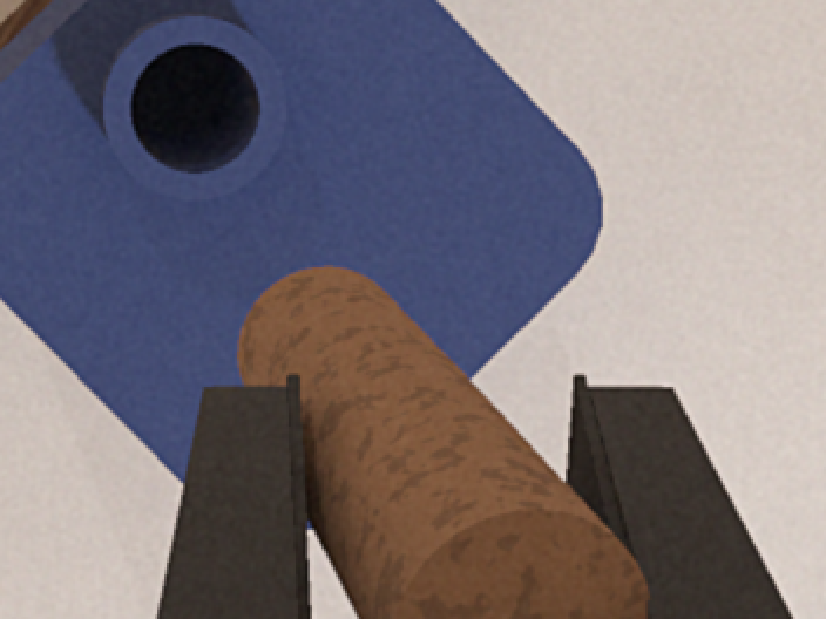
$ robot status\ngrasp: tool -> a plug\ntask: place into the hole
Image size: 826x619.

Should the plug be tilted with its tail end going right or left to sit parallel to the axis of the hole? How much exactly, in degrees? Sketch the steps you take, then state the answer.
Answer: Tip at [321, 348]
30 mm back along its center line: [467, 558]
If it were straight, that would be at [400, 469]
The difference has a component of 68.5 px right
At about 21.0 px/mm, that's 68.5 / 21.0 = 3.3 mm
Its tail end leans asin(3.3 / 30) = 6° that way, so its tip points left
Final answer: Left, 6°
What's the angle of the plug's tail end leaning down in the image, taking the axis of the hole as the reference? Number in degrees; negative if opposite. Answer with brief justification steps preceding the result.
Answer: Tip at [321, 348]
30 mm back along its center line: [467, 558]
If it were straight, that would be at [400, 469]
The difference has a component of 93.7 px down in the image
At about 21.13 px/mm, that's 93.7 / 21.13 = 4.4 mm
Its tail end leans asin(4.4 / 30) = 8° that way, so its tip points up in the image
Final answer: 8
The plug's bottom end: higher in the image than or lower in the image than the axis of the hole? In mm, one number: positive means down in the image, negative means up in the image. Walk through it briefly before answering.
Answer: Tip at [321, 348], hole at [195, 108]
Gap along the axis ≈ 73.8 mm
Pushed straight in, it lands at [221, 196]
Its miss has a component of 88.8 px down in the image
Scale that way ≈ 10.91 px/mm
Offset = 88.8 / 10.91 = 8.1 mm
Final answer: 8.1
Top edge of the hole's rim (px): [195, 43]
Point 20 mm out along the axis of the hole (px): [212, 128]
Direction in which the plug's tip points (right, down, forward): [-0.19, -0.16, 0.97]
